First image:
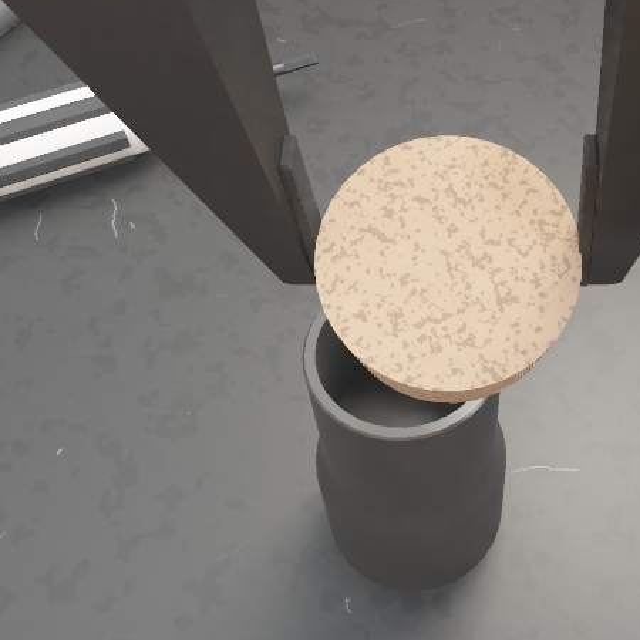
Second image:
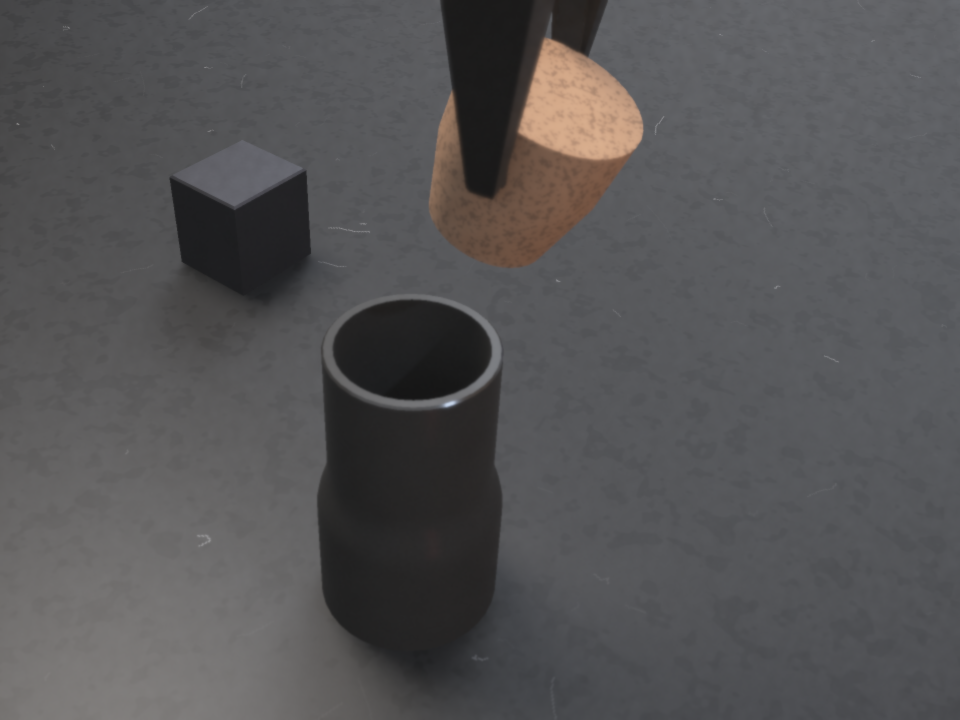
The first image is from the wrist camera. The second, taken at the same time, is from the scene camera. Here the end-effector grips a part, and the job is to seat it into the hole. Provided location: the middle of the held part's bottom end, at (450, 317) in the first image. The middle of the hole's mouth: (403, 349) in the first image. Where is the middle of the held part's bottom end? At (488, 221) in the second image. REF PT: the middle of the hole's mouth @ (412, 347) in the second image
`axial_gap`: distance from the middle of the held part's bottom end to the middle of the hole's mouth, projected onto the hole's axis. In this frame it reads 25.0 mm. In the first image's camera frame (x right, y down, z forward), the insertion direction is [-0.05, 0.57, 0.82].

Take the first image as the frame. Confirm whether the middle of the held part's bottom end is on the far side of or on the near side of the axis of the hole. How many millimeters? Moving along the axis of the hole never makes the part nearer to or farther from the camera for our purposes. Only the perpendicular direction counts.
10.7 mm to the near side

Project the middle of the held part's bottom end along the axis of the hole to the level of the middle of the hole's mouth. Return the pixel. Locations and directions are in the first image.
(451, 403)

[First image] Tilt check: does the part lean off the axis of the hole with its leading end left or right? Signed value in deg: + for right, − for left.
1

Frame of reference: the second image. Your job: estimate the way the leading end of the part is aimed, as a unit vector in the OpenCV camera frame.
[-0.37, 0.63, 0.68]

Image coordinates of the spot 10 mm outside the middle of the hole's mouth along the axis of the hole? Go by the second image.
(413, 303)

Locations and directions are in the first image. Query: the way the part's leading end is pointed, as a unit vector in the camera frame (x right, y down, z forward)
[-0.05, 0.26, 0.97]

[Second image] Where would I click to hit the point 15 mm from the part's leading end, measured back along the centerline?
(522, 155)

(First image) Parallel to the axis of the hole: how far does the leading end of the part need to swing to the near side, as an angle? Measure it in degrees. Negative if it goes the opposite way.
20

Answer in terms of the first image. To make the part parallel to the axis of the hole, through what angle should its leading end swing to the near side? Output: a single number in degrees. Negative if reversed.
20

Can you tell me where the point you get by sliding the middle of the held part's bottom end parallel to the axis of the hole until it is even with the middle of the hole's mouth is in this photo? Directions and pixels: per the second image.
(480, 335)

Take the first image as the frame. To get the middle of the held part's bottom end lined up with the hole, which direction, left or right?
Left

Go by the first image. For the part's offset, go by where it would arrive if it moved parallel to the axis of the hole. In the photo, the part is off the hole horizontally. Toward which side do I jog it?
The left side

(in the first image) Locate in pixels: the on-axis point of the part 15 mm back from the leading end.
(450, 289)

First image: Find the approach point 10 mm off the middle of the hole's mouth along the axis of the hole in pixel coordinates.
(400, 316)

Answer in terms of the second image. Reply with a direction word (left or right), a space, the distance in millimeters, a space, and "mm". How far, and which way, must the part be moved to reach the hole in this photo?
left 12.4 mm

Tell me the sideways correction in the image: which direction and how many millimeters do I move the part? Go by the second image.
Left, 12.4 mm
